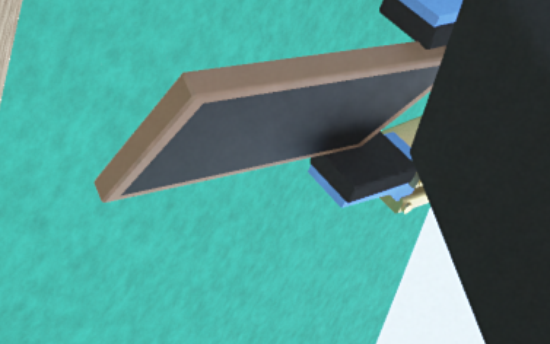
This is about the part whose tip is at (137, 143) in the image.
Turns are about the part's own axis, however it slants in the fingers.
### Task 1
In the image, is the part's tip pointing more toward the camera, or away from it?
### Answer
toward

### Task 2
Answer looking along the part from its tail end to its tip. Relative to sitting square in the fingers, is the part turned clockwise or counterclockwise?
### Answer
counterclockwise

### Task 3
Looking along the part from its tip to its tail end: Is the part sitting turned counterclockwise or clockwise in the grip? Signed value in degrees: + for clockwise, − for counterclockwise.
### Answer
19
